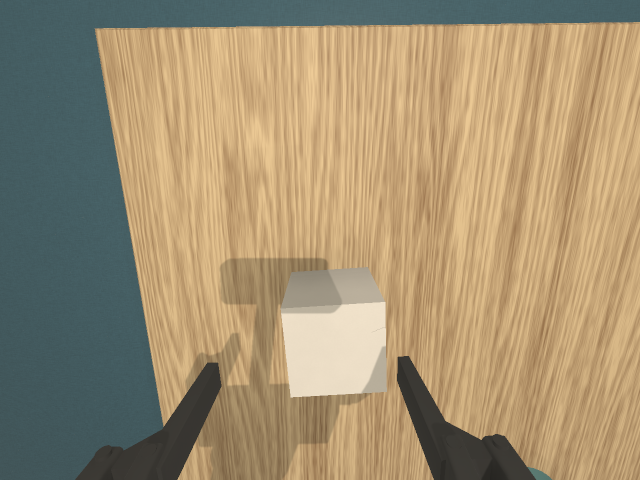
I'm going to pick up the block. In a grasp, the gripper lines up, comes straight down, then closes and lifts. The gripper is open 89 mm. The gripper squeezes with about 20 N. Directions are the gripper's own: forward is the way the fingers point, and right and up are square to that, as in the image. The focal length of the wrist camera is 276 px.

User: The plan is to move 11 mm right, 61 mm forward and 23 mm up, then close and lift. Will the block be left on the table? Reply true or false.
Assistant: false

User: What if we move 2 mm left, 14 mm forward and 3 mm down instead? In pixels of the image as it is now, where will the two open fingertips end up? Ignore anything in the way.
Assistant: (226, 361) and (386, 355)

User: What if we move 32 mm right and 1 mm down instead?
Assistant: (284, 375) and (462, 369)

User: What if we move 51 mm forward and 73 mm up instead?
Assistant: (234, 215) and (378, 210)

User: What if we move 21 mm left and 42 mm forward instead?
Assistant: (210, 330) and (346, 325)
